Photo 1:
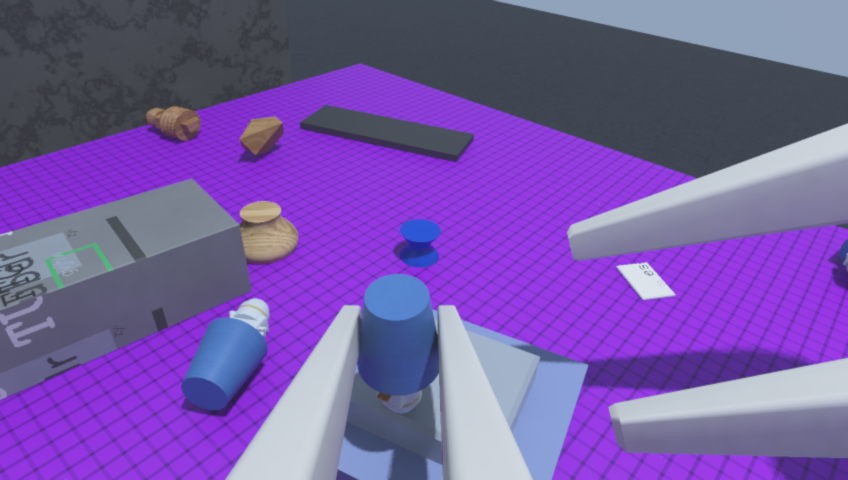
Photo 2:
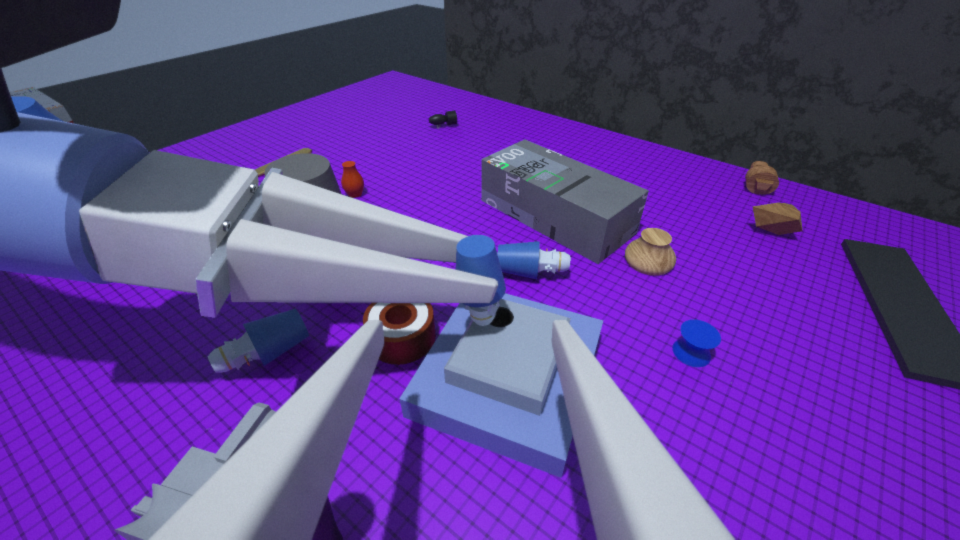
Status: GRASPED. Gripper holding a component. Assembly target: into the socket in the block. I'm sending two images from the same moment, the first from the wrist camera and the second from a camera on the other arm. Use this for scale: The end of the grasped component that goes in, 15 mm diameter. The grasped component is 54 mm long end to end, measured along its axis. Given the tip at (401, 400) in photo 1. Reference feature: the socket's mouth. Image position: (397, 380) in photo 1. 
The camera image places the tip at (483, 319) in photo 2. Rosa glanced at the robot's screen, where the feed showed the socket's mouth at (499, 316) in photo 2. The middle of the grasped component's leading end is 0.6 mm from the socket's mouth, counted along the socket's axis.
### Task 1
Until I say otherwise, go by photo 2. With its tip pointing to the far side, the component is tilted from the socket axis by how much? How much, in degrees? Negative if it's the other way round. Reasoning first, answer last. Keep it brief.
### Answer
Tip at (483, 319)
50 mm back along its center line: (476, 251)
If it were straight, that would be at (483, 253)
The difference has a component of 1.9 px to the far side
At about 1.2 px/mm, that's 1.9 / 1.2 = 1.6 mm
Its rear end leans asin(1.6 / 50) = 2° that way, so its tip points to the near side
Answer: -2

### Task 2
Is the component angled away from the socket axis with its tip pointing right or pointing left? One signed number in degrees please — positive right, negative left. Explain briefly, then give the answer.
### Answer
Tip at (483, 319)
50 mm back along its center line: (476, 251)
If it were straight, that would be at (483, 253)
The difference has a component of 7.5 px left
At about 1.92 px/mm, that's 7.5 / 1.92 = 3.9 mm
Its rear end leans asin(3.9 / 50) = 4° that way, so its tip points right
Answer: 4

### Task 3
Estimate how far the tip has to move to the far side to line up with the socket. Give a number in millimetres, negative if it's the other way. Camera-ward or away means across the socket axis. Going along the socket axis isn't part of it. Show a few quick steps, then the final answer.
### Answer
Photo 2: tip at (483, 319), socket at (499, 316)
Photo 1: tip at (401, 400), socket at (397, 380)
Let g be the gap along the axis, d the offset away from photo 2's camera, and s the offset to the right in photo 2
s ≈ -9.7 mm
In photo 2 it looks -1.9 mm out along the axis: 0.68 g + 0.73 d + 0.02 s = -1.9
In photo 1 it looks 1.6 mm across the axis (right is positive): -0.99 d + 0.12 s = 1.6
Solving: g = 0.5 mm, d = -2.8 mm
Answer: 2.8
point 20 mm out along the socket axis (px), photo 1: (397, 343)
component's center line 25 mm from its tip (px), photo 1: (399, 356)
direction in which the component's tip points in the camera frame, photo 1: [0.00, 0.77, 0.63]
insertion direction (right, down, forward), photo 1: [-0.04, 0.82, 0.57]
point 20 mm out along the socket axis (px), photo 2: (500, 292)
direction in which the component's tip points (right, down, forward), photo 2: [0.07, 0.78, 0.62]
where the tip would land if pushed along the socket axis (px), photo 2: (483, 319)
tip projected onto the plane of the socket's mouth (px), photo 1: (401, 401)

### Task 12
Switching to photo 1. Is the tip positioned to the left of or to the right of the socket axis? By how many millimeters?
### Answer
1.7 mm right
